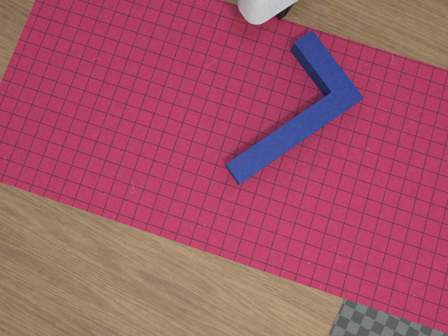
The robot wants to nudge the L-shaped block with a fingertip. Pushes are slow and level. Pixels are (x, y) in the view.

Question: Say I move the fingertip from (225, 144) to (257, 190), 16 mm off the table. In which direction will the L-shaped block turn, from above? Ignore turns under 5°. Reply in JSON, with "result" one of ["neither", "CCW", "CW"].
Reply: {"result": "CCW"}
